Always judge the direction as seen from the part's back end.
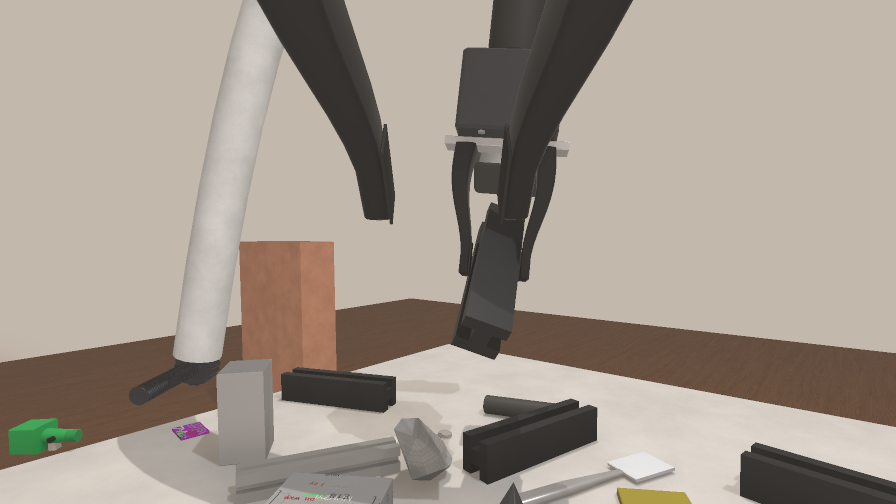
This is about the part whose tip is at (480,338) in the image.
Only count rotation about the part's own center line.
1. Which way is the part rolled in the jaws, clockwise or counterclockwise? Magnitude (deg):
19 degrees counterclockwise
